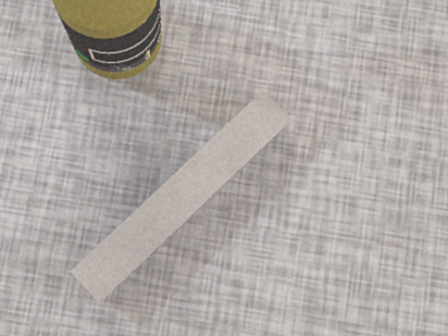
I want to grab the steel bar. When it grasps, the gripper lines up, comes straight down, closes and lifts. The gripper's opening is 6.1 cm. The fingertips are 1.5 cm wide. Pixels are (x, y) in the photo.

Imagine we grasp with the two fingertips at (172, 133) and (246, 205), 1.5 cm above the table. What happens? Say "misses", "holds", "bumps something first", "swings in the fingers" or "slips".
holds
